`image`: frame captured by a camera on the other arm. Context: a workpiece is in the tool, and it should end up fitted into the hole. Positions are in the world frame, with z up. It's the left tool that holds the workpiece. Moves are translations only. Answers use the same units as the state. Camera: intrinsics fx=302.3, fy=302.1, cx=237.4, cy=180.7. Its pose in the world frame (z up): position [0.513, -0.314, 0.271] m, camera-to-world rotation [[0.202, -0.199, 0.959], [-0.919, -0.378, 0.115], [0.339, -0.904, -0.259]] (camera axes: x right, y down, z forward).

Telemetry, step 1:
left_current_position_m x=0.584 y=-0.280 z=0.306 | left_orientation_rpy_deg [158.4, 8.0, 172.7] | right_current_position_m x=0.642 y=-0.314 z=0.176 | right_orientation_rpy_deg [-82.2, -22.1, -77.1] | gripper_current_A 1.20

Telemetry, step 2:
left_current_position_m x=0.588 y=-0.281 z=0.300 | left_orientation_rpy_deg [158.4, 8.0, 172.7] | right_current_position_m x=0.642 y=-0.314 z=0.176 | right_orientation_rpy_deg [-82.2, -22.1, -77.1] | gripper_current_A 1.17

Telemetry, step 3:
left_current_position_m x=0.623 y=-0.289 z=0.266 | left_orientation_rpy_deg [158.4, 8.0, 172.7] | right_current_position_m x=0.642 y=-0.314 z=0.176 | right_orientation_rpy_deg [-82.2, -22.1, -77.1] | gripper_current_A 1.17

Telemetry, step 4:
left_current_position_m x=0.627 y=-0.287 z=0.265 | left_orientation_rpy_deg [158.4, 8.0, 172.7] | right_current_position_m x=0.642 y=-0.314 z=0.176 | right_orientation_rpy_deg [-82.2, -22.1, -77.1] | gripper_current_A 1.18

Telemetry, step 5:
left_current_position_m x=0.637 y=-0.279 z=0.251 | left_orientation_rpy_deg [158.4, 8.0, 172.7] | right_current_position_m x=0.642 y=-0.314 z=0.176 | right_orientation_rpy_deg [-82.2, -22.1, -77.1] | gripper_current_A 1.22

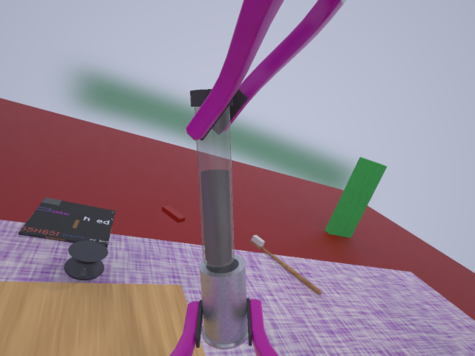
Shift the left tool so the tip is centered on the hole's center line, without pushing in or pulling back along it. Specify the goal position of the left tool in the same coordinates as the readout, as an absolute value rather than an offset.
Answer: x=0.638 y=-0.280 z=0.252
